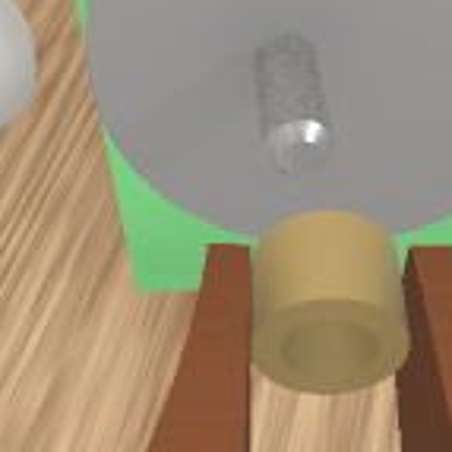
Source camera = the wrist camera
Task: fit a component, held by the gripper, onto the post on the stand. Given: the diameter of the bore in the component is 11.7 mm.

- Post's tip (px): [299, 158]
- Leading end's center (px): [324, 262]
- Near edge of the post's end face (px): [296, 141]
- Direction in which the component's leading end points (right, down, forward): [0.01, -0.79, 0.62]
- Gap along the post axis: 22.0 mm
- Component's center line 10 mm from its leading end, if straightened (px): [334, 326]
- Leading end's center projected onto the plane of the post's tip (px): [306, 145]
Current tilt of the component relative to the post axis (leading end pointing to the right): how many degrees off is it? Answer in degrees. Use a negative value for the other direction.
4
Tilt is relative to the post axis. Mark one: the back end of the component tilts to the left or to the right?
left
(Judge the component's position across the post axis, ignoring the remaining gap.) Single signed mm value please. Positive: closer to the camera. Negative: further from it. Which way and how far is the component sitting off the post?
2.3
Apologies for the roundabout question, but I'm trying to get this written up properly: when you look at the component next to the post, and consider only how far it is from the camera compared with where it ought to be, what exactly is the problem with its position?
It's too close to the camera
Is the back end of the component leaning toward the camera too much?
Yes
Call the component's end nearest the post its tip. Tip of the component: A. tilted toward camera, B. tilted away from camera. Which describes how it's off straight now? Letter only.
B
